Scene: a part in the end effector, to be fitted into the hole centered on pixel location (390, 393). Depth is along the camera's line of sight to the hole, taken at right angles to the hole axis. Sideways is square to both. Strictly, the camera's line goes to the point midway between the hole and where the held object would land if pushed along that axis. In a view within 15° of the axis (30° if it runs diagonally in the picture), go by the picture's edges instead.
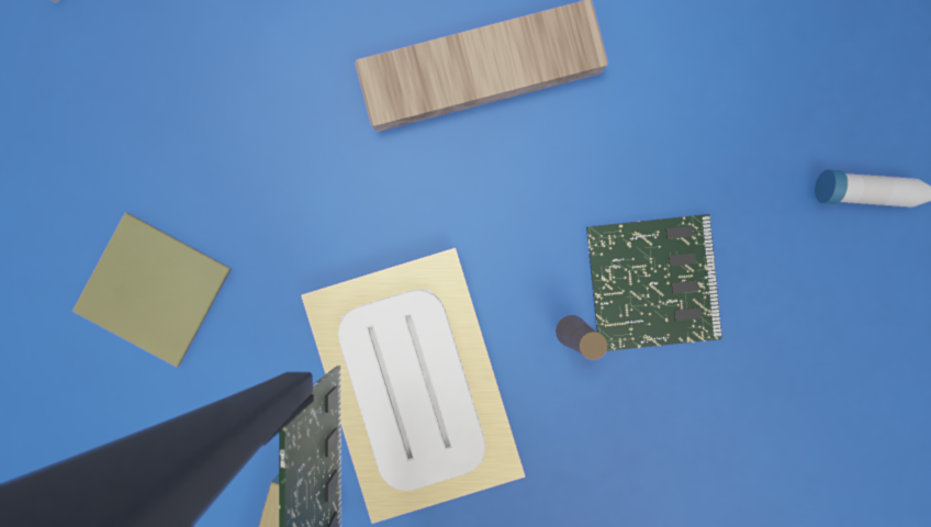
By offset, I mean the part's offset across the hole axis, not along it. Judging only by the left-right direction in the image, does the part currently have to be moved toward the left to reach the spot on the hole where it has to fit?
No
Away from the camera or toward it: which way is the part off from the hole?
away
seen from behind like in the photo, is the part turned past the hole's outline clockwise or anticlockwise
clockwise
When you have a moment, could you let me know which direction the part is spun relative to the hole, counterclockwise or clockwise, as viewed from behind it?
Clockwise
